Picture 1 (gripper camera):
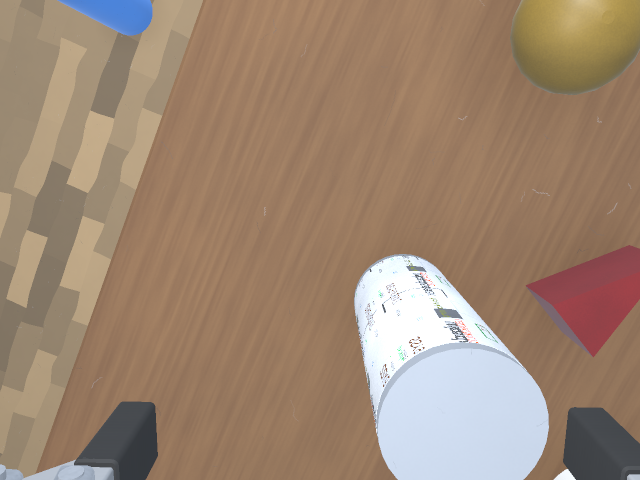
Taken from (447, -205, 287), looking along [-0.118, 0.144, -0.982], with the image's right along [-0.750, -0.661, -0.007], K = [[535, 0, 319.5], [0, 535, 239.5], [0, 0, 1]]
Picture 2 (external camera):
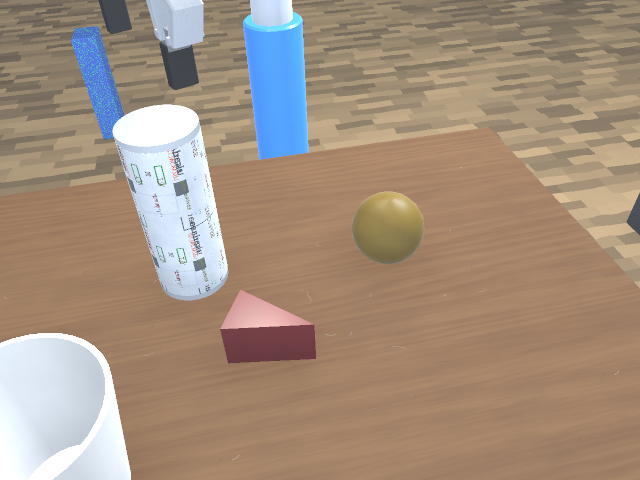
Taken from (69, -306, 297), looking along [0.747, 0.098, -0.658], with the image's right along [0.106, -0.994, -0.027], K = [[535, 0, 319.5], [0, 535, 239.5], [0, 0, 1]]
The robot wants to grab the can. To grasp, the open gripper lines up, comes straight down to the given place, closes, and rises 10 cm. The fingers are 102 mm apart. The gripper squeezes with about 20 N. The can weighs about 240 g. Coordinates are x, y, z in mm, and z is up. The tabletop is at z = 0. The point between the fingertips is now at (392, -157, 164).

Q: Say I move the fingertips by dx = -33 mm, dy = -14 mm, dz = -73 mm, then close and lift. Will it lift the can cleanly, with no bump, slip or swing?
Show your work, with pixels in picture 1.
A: Open fingertips: (304, 356) and (568, 360)
Their height above the table: 91 mm
Way in: clear.
The fingers overlap it by 43 mm from their tips.
Width at the pads: 52 mm
Once gripped, the pads press on it head-on.
Weight: about 240 g
Center of mass: (423, 346), 5 mm horizontally from the middle of where it's gripped
The pads can hold that.
Answer: Yes.
